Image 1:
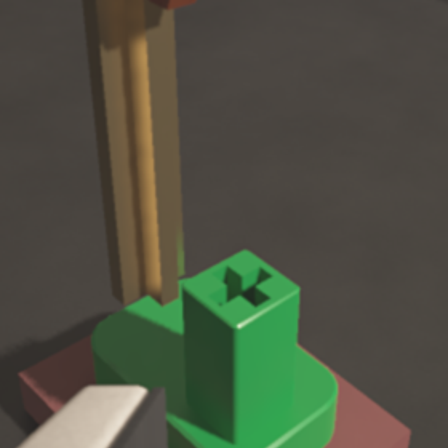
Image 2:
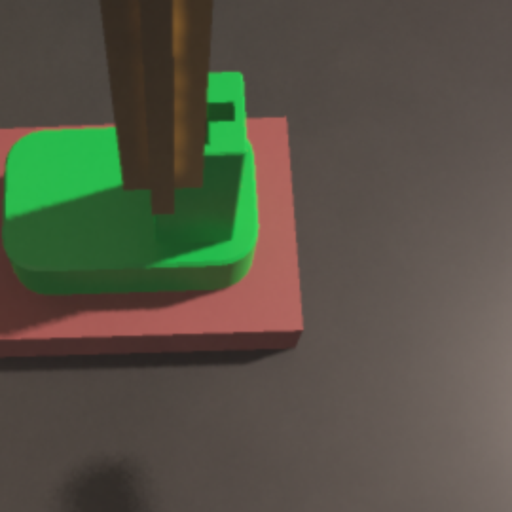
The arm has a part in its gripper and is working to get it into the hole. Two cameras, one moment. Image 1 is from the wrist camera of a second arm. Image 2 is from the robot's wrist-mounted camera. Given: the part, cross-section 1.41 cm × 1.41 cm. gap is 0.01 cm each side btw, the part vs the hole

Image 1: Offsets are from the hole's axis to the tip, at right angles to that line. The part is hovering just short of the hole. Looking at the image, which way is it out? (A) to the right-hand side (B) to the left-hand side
B
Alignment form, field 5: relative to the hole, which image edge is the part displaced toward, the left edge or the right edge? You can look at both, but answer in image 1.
Left edge
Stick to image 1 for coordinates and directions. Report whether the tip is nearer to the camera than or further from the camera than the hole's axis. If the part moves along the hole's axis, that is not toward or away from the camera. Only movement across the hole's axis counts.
Nearer
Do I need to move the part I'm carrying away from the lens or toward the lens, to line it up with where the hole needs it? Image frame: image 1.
I need to move it away from the lens.
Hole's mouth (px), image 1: (241,285)
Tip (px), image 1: (149,286)
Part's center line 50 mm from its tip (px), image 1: (133,60)
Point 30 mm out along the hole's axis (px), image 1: (241,168)
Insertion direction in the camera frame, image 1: [-0.11, 0.83, 0.55]
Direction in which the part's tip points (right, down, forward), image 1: [-0.10, 0.83, 0.55]
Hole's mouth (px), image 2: (197,112)
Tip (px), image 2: (162,180)
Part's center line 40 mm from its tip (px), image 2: (157,18)
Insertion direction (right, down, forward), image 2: [0.05, 0.28, 0.96]
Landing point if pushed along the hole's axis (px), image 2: (162,196)
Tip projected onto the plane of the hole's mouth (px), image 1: (150,307)
